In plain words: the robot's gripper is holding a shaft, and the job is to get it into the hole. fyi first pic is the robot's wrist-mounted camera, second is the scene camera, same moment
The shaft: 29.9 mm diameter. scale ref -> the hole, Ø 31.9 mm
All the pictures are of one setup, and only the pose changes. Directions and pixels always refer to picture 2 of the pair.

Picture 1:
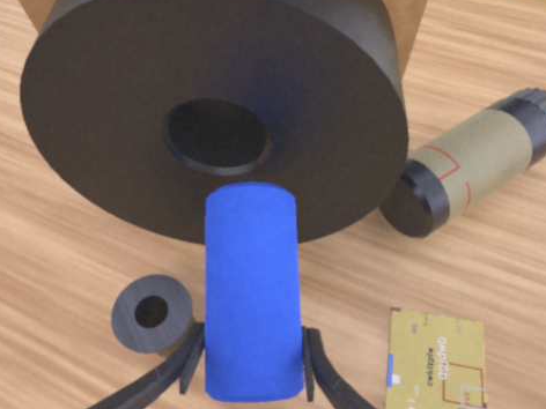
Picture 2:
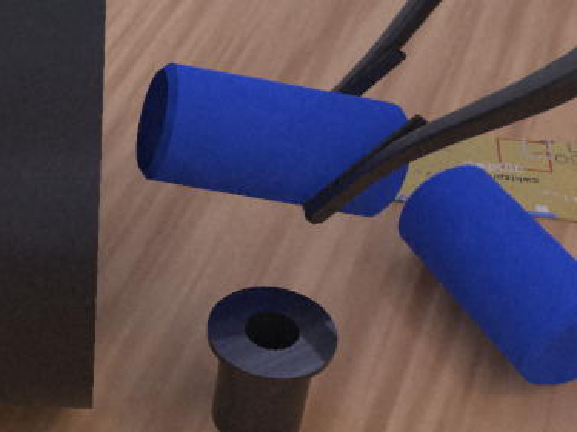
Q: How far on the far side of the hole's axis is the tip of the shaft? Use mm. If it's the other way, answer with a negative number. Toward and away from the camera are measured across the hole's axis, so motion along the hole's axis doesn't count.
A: 16.4
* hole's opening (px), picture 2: (102,101)
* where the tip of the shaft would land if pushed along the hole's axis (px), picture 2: (102,119)
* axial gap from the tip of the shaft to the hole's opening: 12.4 mm

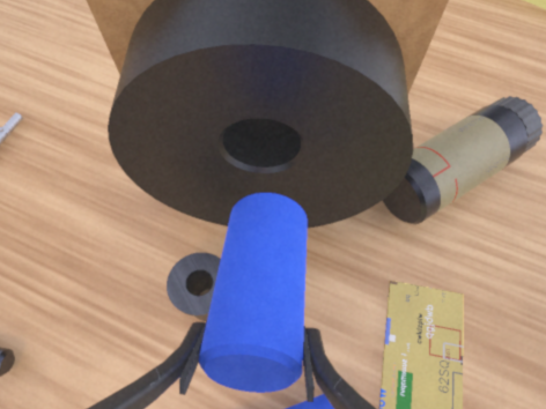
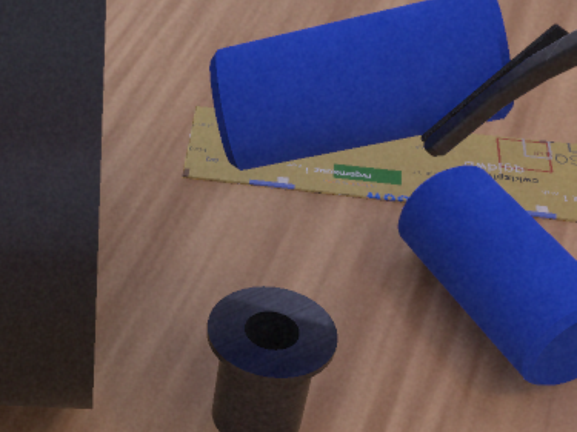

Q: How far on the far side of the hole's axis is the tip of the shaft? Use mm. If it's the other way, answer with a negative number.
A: 7.1
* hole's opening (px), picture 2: (102,101)
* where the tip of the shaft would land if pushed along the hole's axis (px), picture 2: (102,110)
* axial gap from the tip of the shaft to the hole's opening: 28.8 mm

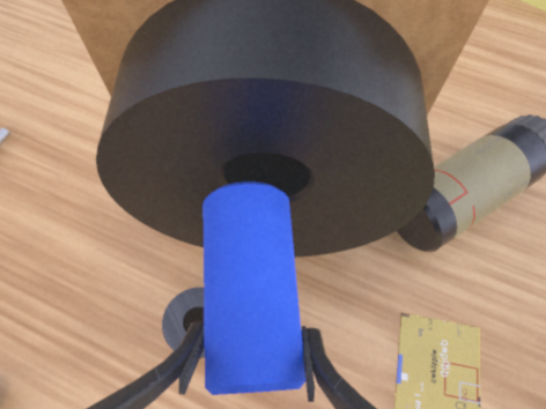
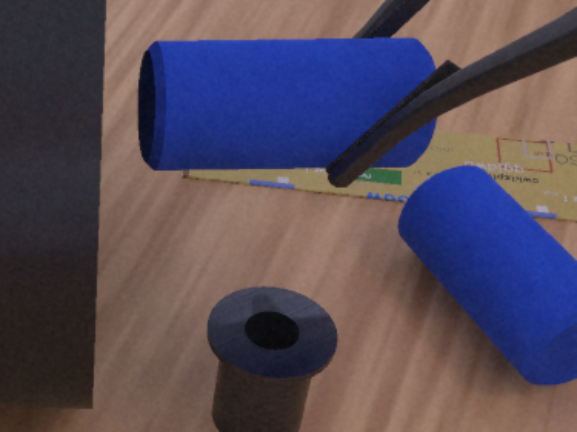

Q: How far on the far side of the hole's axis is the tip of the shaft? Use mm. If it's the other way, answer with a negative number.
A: -7.2
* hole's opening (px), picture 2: (102,101)
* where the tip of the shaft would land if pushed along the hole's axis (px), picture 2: (102,105)
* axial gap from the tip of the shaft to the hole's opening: 10.0 mm

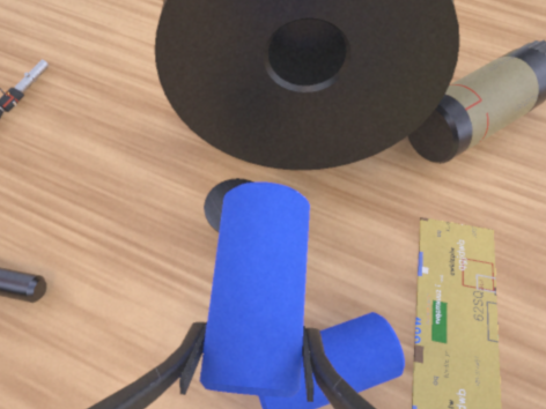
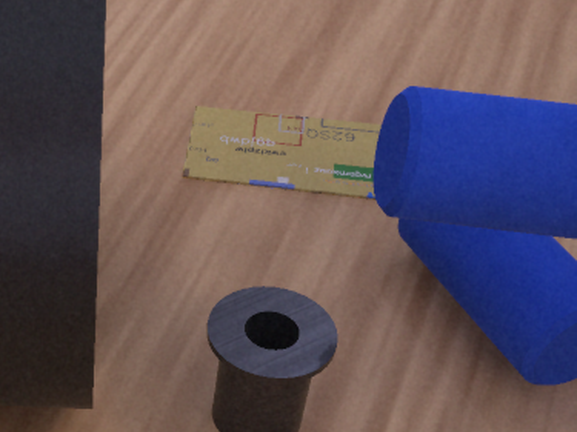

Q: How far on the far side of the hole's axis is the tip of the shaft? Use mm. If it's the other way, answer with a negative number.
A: -8.2
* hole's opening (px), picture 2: (102,101)
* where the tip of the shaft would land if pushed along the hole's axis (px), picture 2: (101,145)
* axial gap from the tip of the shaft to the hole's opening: 65.5 mm

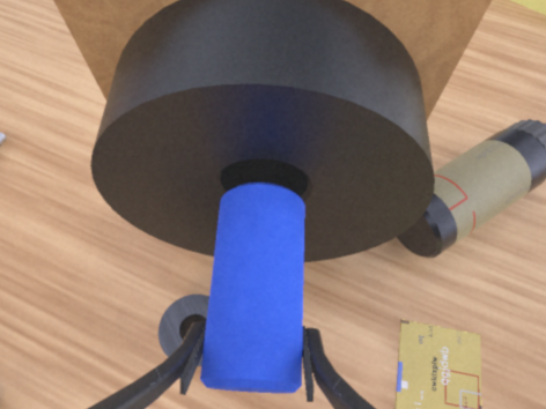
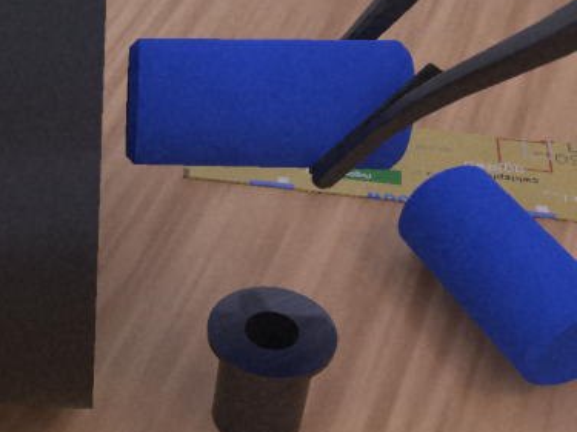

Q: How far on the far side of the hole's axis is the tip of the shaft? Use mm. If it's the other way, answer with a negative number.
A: 0.0
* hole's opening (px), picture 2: (102,101)
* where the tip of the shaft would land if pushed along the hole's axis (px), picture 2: (102,101)
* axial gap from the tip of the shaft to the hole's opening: 5.9 mm
